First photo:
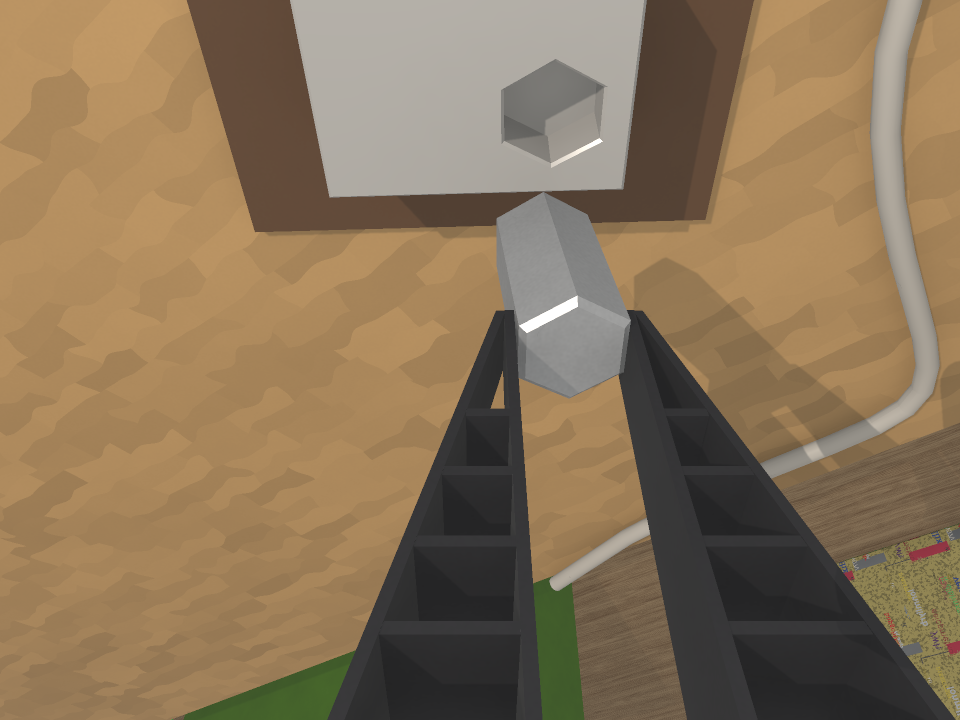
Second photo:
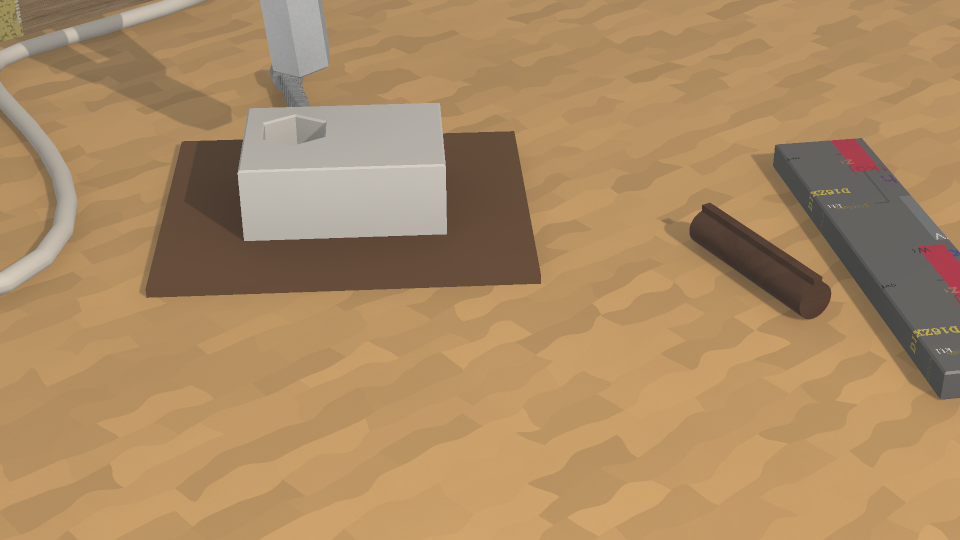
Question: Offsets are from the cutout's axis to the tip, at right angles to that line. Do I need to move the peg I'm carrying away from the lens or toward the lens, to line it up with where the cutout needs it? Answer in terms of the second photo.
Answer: I need to move it toward the lens.
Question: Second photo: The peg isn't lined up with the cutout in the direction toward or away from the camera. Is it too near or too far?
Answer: Too far
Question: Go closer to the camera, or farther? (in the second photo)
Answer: Closer.
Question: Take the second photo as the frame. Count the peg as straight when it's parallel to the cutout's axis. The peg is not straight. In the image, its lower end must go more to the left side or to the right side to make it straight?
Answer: left
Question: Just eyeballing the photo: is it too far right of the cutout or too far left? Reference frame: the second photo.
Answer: It's too far right.
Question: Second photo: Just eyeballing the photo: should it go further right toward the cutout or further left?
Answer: It should go further left.
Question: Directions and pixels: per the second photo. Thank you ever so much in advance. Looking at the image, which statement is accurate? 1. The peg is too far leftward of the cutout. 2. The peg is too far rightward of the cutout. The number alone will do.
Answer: 2
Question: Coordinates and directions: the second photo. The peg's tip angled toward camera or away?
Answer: away
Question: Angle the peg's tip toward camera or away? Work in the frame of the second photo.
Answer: toward
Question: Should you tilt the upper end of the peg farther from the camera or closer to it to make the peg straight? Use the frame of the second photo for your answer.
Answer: farther
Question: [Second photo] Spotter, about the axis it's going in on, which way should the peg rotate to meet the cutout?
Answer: Counterclockwise
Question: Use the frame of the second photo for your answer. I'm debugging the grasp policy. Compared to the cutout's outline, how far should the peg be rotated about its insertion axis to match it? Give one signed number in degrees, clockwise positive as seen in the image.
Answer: -2°
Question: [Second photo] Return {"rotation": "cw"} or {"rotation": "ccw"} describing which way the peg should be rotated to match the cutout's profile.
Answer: {"rotation": "ccw"}
